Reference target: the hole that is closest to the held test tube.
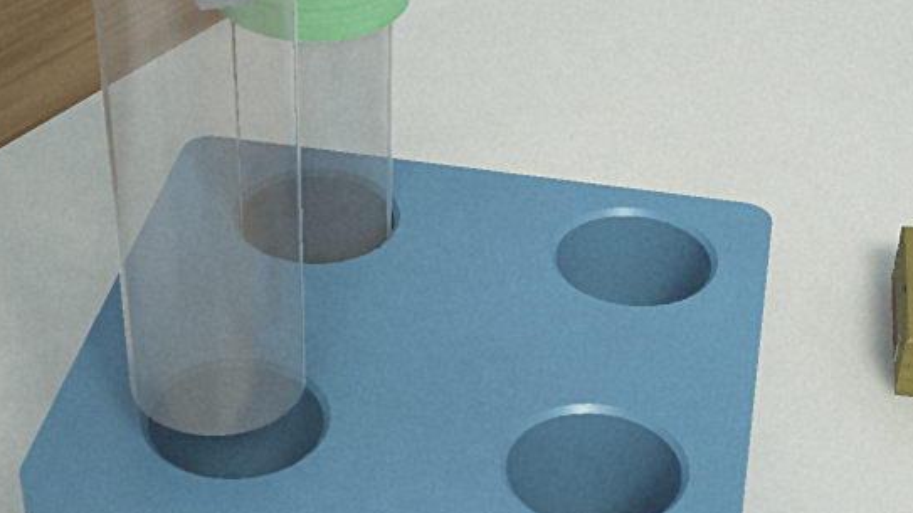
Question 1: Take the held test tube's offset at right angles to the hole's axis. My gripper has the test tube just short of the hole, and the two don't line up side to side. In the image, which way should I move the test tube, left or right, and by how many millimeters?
Right, 2.4 mm

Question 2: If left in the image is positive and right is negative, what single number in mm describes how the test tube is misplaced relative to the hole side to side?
+2.4 mm
